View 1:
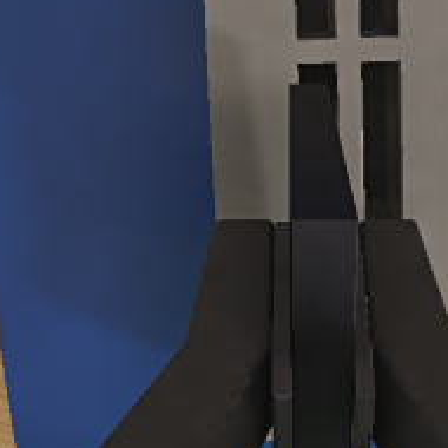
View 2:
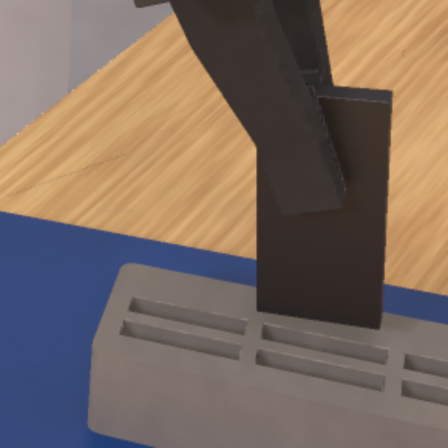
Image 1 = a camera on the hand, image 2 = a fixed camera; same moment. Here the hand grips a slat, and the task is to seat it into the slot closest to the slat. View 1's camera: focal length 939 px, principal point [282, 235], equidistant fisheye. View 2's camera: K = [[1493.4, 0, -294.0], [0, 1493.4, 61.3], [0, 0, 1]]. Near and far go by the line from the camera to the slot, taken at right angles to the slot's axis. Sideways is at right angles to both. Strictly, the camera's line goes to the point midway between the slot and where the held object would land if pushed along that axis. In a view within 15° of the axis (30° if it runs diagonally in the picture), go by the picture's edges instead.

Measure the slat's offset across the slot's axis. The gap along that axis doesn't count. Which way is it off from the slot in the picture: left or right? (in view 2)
Left
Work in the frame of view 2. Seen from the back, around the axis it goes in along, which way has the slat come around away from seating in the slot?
Clockwise
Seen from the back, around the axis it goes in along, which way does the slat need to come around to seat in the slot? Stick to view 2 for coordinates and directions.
Counterclockwise
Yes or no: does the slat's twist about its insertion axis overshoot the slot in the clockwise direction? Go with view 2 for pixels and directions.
Yes
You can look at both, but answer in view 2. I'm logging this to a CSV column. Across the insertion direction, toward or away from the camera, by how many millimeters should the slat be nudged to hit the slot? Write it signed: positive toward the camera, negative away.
2.5
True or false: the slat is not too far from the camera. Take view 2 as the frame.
False
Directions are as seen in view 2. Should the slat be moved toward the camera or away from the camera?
toward the camera
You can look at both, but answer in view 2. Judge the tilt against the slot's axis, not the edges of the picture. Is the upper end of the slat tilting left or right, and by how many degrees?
Left, 5 degrees
